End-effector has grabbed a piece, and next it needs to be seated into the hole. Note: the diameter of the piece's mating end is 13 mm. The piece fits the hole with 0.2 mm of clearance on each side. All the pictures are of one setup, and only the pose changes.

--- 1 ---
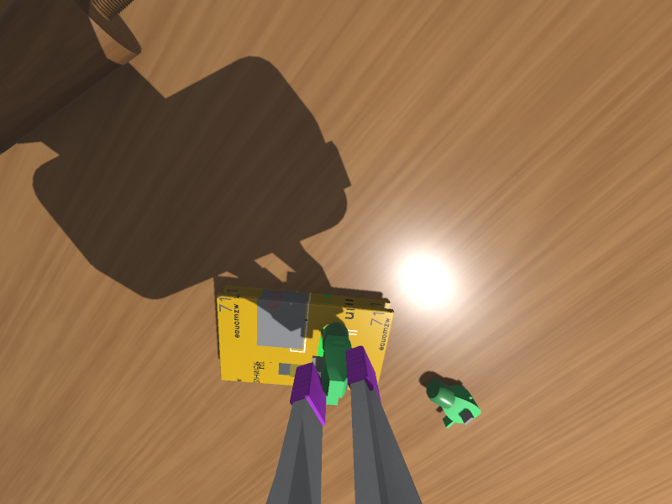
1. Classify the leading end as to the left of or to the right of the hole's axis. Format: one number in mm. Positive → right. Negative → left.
+1.5

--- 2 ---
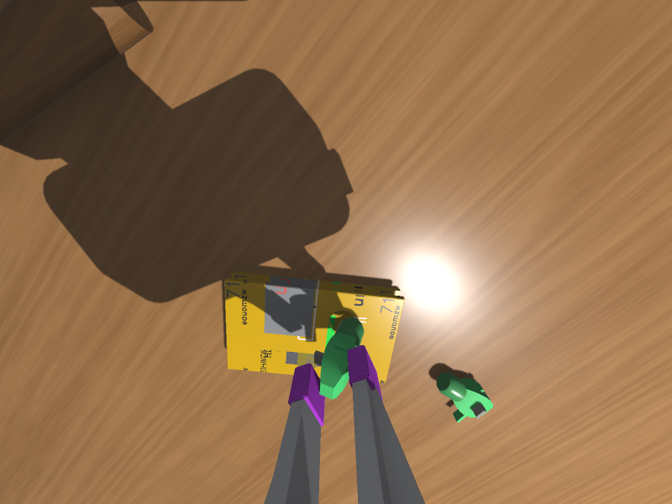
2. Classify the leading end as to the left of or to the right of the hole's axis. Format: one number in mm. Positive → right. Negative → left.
+5.6

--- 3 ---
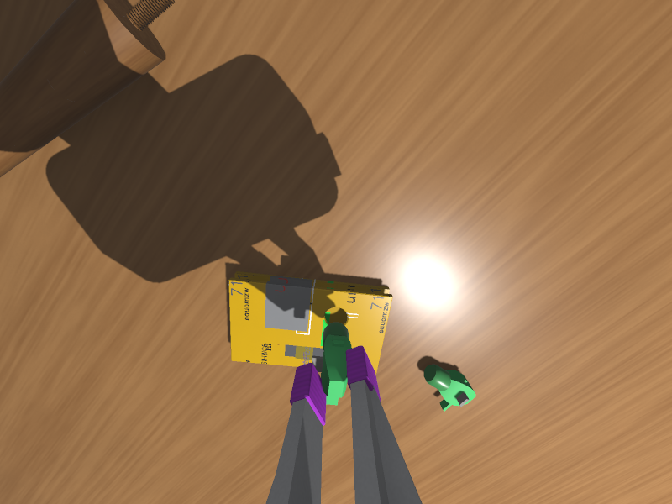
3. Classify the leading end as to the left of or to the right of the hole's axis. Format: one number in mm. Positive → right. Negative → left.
0.0
